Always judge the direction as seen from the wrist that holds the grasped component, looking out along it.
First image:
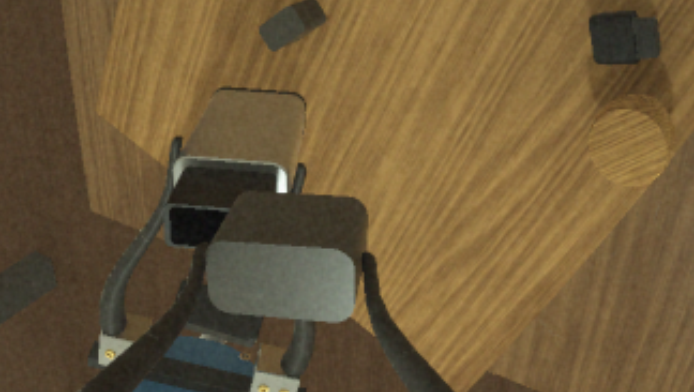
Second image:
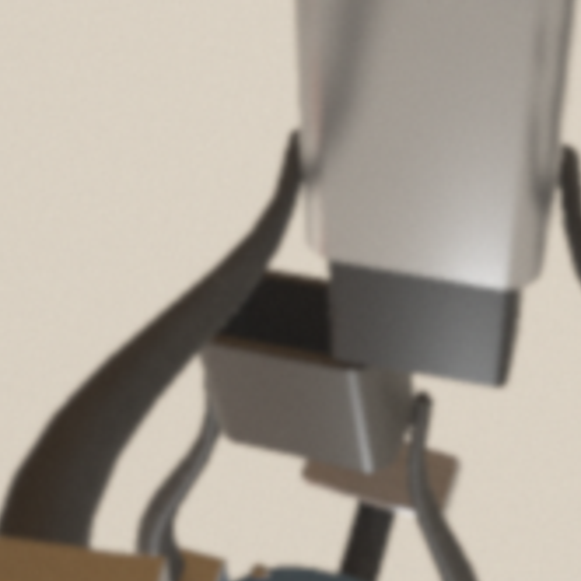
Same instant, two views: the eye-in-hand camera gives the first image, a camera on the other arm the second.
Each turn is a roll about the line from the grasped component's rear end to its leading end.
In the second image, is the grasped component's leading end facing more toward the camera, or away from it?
toward
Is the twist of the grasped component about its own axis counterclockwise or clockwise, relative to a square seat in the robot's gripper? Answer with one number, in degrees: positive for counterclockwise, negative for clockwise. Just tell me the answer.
5
